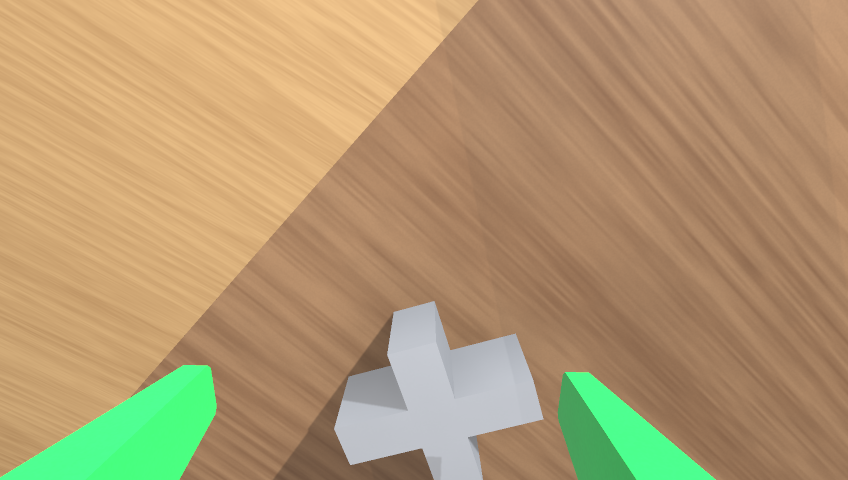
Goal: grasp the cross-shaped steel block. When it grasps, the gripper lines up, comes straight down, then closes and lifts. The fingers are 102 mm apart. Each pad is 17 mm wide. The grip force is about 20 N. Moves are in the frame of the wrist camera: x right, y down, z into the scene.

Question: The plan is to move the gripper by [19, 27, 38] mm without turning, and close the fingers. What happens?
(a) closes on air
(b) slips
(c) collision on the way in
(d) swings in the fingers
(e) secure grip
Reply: a

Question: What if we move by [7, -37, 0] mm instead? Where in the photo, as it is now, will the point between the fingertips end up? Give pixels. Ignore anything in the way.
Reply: [410, 266]

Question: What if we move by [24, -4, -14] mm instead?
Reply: [475, 393]
